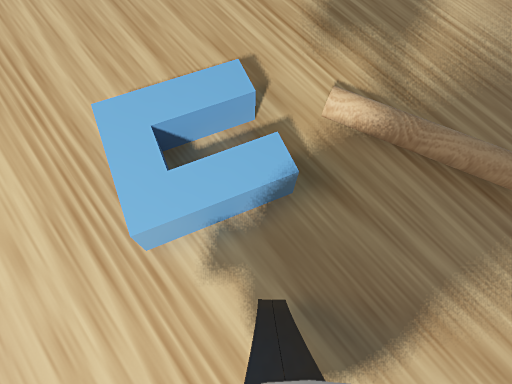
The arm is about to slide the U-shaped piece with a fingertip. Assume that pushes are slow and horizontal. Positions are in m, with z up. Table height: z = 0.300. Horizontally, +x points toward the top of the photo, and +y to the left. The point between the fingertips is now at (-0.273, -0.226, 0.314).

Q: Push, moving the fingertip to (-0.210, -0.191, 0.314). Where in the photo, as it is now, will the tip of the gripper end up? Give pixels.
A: (199, 173)

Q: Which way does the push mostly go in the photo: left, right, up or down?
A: up

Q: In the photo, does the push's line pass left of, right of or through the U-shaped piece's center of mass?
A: Through it

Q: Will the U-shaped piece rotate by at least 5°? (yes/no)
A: no

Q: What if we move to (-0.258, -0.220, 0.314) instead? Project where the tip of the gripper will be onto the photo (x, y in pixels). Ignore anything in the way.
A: (256, 269)

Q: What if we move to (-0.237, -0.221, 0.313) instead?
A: (258, 224)

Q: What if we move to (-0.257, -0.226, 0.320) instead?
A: (271, 263)

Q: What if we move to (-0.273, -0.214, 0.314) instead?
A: (243, 304)

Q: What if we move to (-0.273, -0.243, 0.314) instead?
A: (310, 305)

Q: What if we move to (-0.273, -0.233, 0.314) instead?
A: (288, 305)
